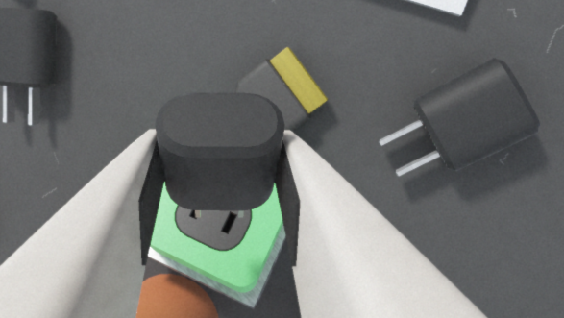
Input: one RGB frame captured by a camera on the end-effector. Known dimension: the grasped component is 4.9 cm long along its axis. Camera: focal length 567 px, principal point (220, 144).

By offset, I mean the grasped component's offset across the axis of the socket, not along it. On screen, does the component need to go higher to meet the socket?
Yes

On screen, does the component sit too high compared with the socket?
No

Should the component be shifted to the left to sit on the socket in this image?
Yes

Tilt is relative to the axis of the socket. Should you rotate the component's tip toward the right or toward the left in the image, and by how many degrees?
Toward the right, 4°

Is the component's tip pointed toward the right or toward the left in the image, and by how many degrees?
Toward the left, 4°

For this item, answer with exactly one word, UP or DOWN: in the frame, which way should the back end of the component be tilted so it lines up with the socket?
DOWN

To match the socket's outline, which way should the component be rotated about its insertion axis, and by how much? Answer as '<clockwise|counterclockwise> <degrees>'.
clockwise 26

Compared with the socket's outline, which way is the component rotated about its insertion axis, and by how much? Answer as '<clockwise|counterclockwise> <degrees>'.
counterclockwise 26
